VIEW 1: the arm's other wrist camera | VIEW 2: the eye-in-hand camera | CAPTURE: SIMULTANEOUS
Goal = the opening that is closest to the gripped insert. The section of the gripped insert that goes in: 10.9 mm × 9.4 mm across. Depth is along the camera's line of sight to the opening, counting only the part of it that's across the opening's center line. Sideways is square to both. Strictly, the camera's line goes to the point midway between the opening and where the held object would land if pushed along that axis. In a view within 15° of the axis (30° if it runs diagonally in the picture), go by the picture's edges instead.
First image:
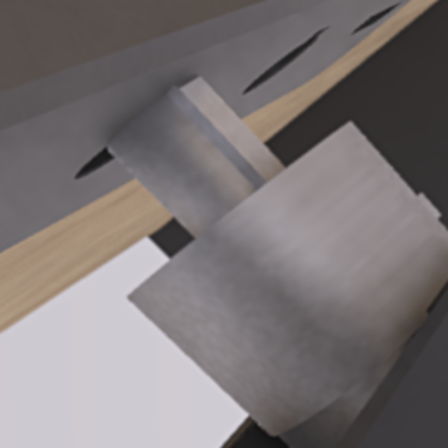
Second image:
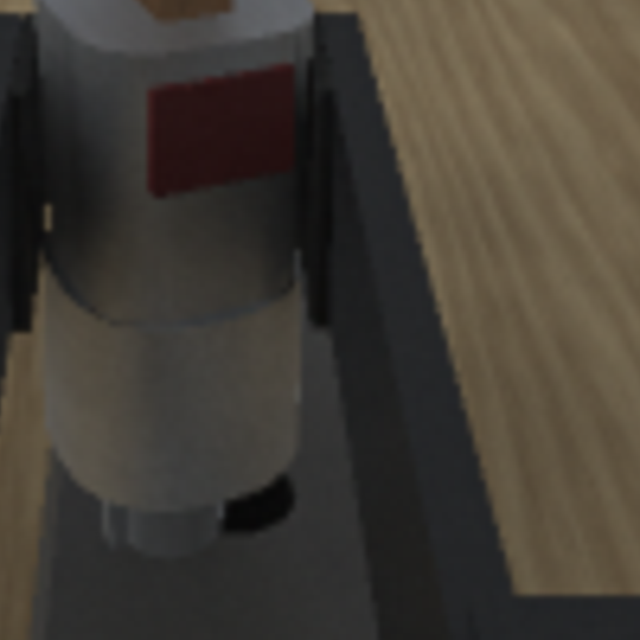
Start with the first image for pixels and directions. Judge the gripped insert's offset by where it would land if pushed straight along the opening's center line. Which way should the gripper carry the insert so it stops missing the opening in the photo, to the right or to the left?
It should carry it to the left.
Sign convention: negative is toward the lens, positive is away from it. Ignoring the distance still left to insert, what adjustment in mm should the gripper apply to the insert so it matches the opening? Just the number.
6.8
